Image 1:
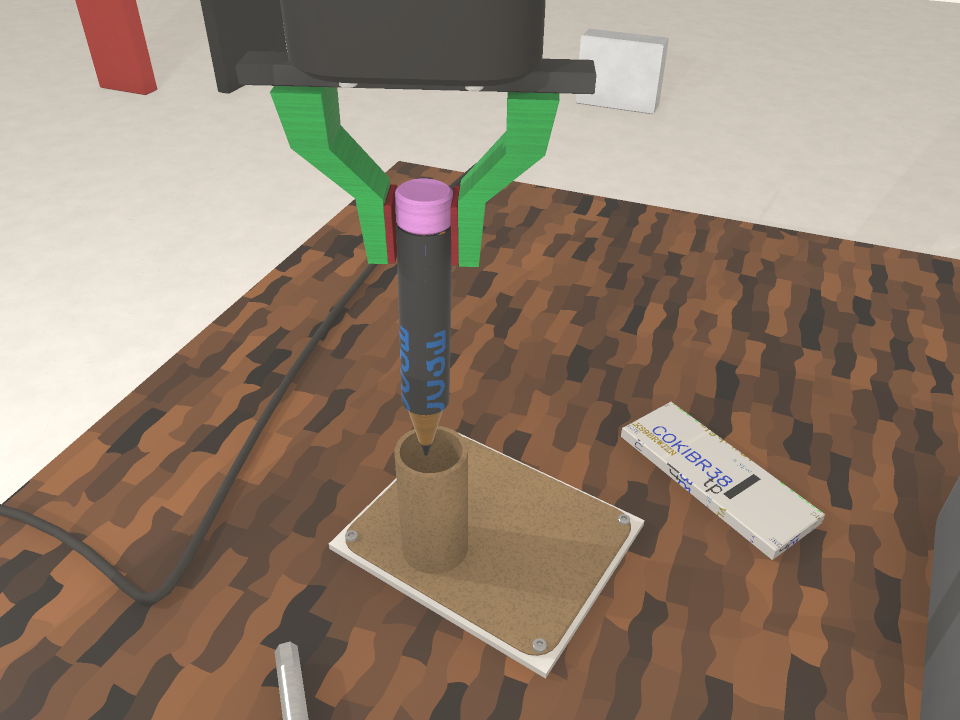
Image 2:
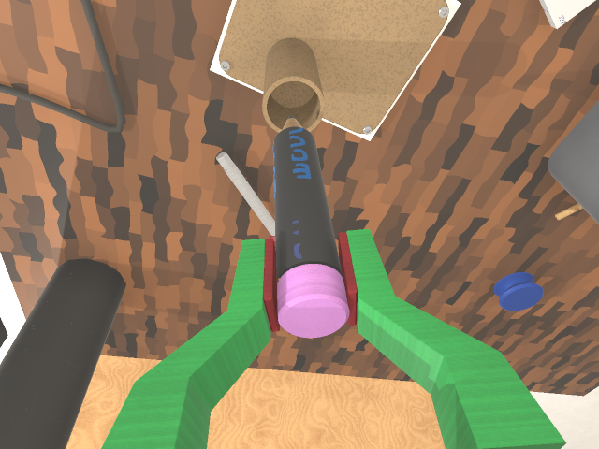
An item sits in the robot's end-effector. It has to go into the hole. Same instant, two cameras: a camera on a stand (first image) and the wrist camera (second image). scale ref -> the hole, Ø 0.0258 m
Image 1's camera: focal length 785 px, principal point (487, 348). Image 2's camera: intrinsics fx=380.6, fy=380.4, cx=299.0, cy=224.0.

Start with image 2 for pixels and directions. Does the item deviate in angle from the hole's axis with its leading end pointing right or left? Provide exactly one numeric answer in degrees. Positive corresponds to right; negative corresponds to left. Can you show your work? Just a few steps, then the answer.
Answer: Leading end at (290, 116)
50 mm back along its center line: (297, 173)
If it were straight, that would be at (293, 173)
The difference has a component of 3.9 px right
At about 2.61 px/mm, that's 3.9 / 2.61 = 1.5 mm
Its back end leans asin(1.5 / 50) = 2° that way, so its leading end points left
Final answer: -2
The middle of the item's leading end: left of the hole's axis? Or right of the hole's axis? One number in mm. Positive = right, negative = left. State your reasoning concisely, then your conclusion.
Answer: Leading end at (290, 116), hole at (293, 107)
Gap along the axis ≈ 1.4 mm
Pushed straight in, it lands at (290, 115)
Its miss has a component of 3.2 px left
Scale that way ≈ 2.07 px/mm
Offset = 3.2 / 2.07 = 1.5 mm
Final answer: -1.5
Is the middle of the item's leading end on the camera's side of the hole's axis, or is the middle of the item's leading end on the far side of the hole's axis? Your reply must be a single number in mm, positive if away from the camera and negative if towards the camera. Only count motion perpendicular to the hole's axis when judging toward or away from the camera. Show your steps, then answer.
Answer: Image 2: leading end at (290, 116), hole at (293, 107)
Image 1: leading end at (425, 453), hole at (431, 450)
Let g be the gap along the axis, d the offset away from image 2's camera, and s the offset to the right in image 2
s ≈ -1.5 mm
In image 2 it looks 3.8 mm out along the axis: 0.41 g + 0.91 d + 0.01 s = 3.8
In image 1 it looks -1.3 mm out along the axis: 0.71 g - 0.69 d - 0.13 s = -1.3
Solving: g = 1.4 mm, d = 3.6 mm
Final answer: 3.6
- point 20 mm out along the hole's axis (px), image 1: (429, 413)
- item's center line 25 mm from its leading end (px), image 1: (425, 407)
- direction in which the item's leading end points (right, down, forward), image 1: [-0.04, 0.80, 0.60]
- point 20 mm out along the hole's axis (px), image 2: (294, 127)
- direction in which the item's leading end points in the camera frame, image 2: [-0.07, -0.65, 0.75]
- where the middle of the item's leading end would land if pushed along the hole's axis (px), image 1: (426, 456)
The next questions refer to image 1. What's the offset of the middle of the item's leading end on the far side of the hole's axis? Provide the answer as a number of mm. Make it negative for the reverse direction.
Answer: -3.2
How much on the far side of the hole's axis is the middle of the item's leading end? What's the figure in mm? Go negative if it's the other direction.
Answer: -3.2
